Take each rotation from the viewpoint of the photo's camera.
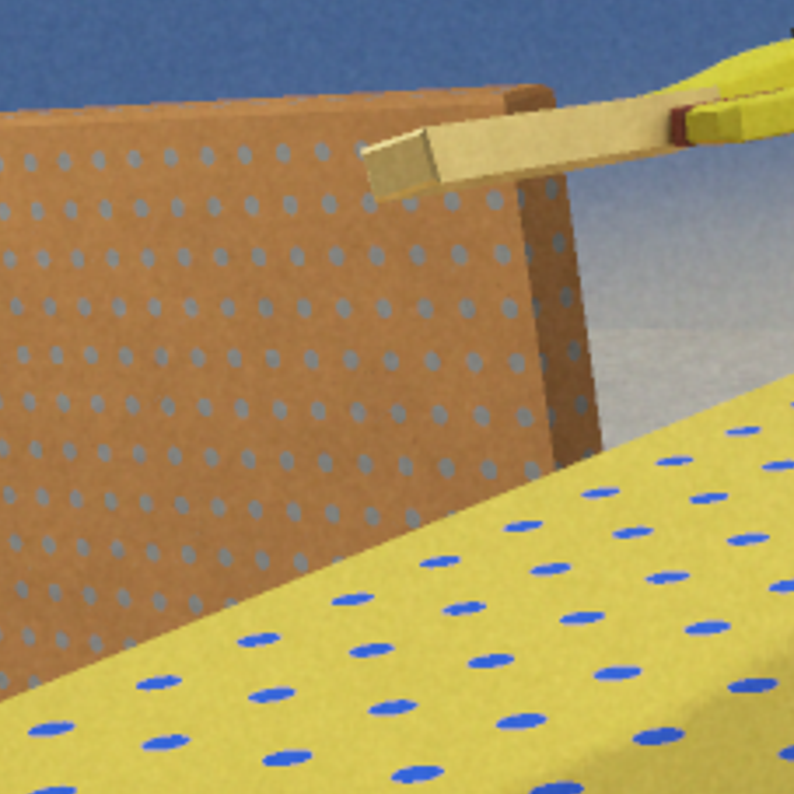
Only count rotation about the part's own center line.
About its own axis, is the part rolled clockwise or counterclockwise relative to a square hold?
Counterclockwise
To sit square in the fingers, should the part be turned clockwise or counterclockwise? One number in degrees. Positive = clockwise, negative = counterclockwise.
13.5
